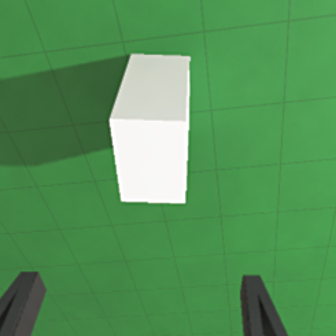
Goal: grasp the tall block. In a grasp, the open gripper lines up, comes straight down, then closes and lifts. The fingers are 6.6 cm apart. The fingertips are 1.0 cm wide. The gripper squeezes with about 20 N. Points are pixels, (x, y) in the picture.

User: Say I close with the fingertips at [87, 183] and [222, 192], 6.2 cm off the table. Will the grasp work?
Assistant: Yes
